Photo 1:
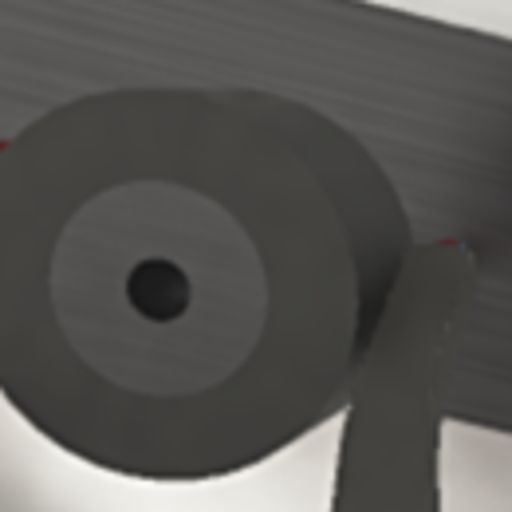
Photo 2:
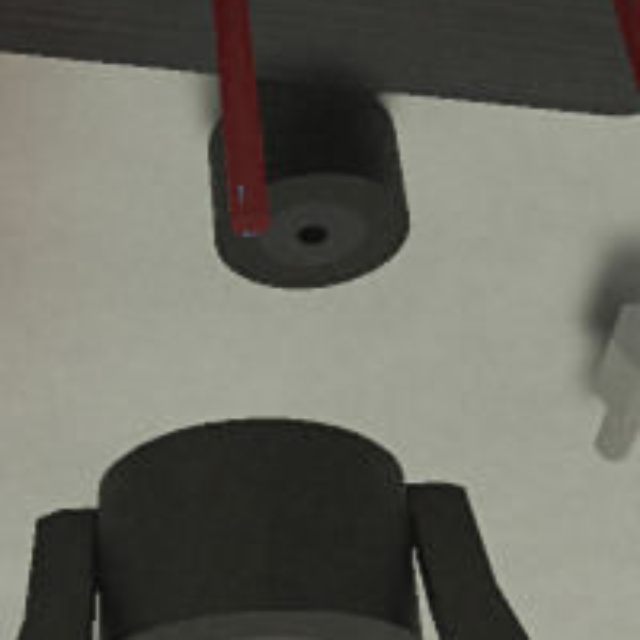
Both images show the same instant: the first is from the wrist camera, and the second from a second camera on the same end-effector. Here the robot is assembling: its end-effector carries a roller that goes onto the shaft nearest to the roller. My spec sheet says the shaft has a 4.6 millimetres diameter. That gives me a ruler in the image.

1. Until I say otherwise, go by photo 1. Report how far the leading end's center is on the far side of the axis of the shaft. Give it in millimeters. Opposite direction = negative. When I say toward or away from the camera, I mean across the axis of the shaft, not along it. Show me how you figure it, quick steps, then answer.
Photo 1: leading end at (244, 264), shaft at (329, 300)
Photo 2: leading end at (251, 485), shaft at (250, 224)
Let g be the gap along the axis, d the offset away from photo 1's camera, and s the offset downward in photo 1
s ≈ -6.3 mm
In photo 1 it looks 5.9 mm out along the axis: 0.34 g + 0.94 d + 0.04 s = 5.9
In photo 2 it looks 28.6 mm out along the axis: 0.81 g - 0.16 d - 0.56 s = 28.6
Solving: g = 30.1 mm, d = -4.3 mm
=> -4.3
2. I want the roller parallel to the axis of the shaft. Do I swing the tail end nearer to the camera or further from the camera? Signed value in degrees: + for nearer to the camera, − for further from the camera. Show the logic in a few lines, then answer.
If it were straight, the roller would be seen about 22° from end-on
It's seen about 21° from end-on
Its tail end leans 22 - 21 = 1° nearer to the camera, so its leading end points further from the camera
=> -1
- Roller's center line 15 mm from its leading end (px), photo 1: (184, 282)
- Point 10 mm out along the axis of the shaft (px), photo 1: (298, 312)
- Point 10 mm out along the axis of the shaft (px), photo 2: (257, 296)
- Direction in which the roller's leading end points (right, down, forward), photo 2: [-0.05, -0.87, 0.49]
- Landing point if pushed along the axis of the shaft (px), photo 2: (232, 261)
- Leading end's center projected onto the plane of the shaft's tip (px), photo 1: (344, 236)
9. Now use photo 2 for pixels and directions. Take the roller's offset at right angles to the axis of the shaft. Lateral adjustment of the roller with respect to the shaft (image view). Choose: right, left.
Right
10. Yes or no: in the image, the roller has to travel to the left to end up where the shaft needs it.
No
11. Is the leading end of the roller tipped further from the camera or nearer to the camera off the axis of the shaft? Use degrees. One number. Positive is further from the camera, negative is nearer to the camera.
0
